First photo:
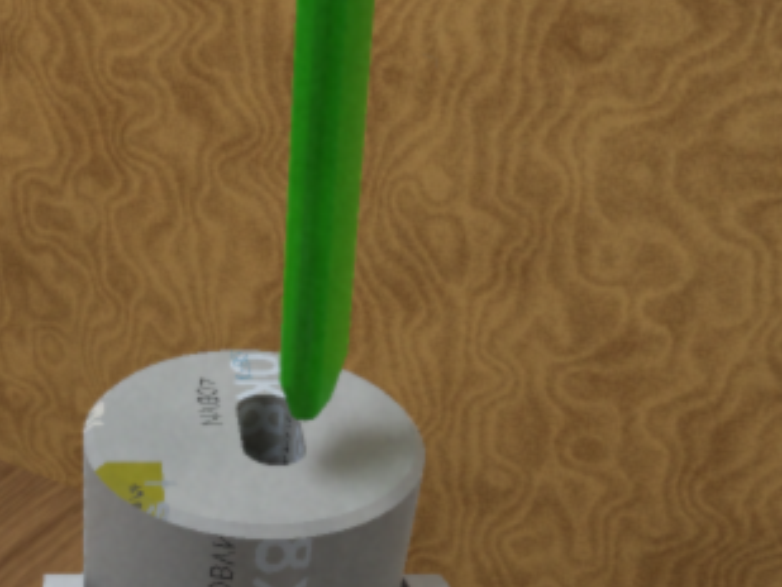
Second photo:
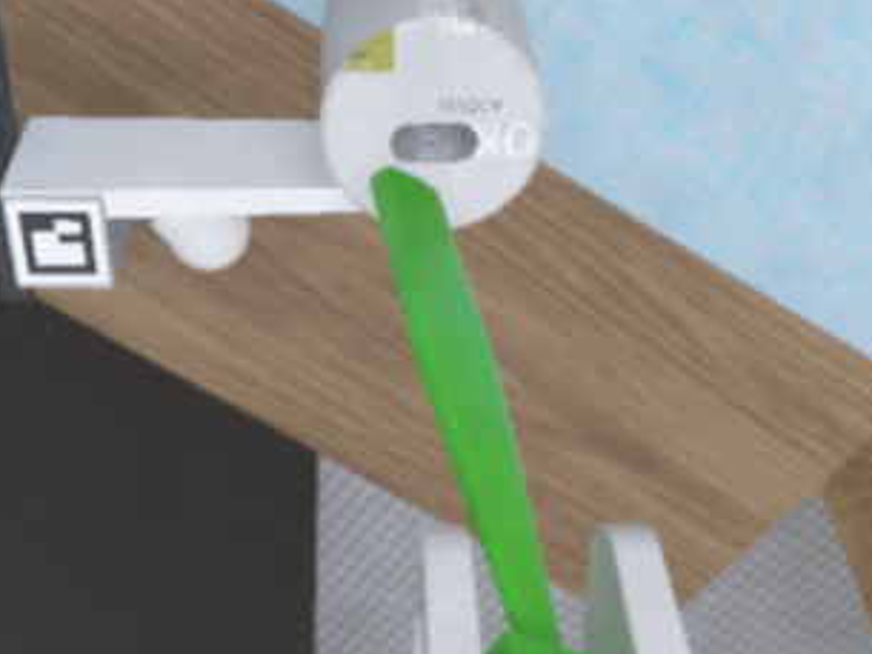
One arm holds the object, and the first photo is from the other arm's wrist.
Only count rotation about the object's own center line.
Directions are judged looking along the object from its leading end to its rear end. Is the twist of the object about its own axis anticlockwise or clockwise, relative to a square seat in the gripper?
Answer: anticlockwise
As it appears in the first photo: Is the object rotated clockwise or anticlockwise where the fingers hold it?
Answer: clockwise
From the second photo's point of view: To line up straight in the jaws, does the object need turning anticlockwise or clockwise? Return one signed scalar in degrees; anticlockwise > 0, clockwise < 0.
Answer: 26
